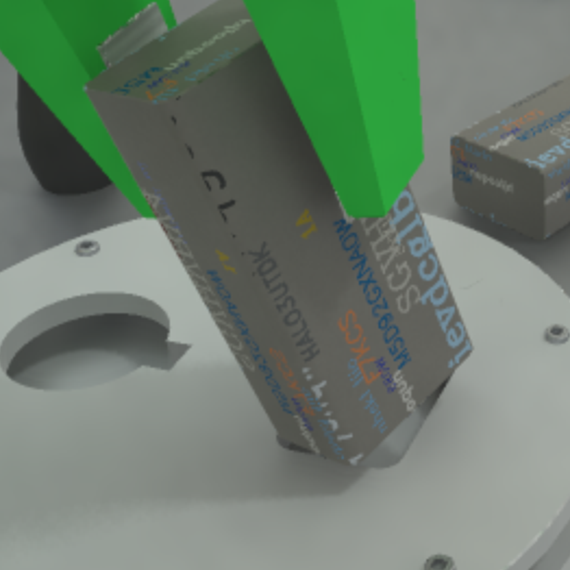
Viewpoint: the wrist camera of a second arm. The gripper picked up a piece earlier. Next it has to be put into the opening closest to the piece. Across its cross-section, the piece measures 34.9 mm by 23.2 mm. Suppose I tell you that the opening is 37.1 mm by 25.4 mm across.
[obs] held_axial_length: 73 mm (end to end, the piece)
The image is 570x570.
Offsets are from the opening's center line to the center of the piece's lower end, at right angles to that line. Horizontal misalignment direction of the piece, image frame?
right
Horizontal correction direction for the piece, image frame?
left
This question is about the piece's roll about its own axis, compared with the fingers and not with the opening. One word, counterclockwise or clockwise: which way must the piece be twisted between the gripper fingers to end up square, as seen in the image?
counterclockwise
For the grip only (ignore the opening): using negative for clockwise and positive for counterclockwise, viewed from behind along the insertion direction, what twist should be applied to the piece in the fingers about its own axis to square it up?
21°
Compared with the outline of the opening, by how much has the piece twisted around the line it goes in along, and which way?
Clockwise, 21°.
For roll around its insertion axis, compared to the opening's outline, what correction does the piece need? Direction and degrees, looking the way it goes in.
Counterclockwise 21°
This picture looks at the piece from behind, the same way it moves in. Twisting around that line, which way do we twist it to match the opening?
Counterclockwise.
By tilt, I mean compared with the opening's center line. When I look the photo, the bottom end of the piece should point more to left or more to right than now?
left
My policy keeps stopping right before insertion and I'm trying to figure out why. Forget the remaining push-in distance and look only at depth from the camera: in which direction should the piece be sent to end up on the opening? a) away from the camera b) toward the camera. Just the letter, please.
a
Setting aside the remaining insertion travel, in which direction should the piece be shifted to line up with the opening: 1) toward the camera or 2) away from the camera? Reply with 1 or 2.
2
